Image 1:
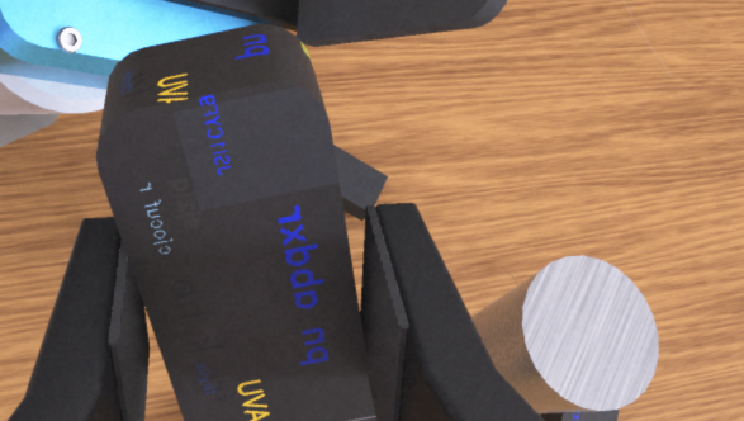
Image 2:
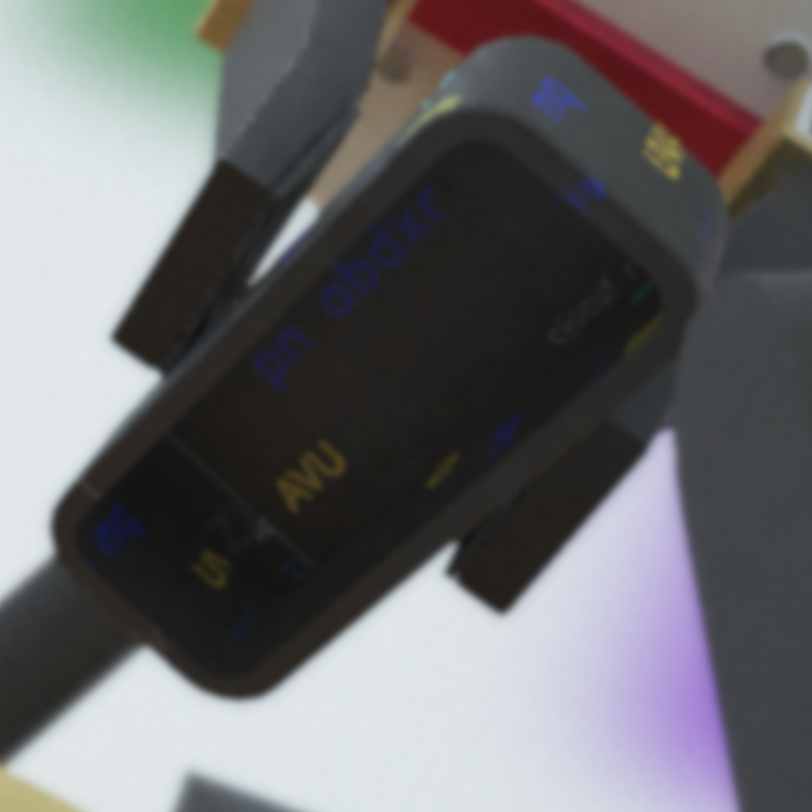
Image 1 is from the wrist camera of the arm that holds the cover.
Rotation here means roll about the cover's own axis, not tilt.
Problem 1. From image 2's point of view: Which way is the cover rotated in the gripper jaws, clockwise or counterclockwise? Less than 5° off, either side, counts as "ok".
clockwise

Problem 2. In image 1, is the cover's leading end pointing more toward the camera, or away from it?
away

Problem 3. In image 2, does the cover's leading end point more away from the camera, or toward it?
toward

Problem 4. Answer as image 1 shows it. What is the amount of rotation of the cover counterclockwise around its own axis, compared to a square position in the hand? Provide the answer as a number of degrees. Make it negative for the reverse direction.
9.3

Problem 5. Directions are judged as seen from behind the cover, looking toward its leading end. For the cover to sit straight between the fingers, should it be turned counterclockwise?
no
